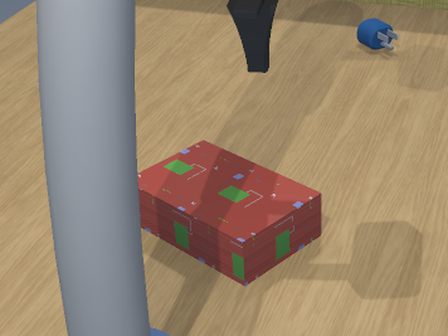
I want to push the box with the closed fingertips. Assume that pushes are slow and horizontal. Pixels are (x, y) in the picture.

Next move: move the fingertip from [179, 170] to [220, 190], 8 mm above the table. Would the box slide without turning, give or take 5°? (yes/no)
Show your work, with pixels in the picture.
In the picture, it goes mostly right.
The center of mass is at [222, 207]. Projected to the push's height, it's at [223, 220].
The push's line passes above the center of mass.
Pushing right, above the center of mass, turns it clockwise.
Answer: no
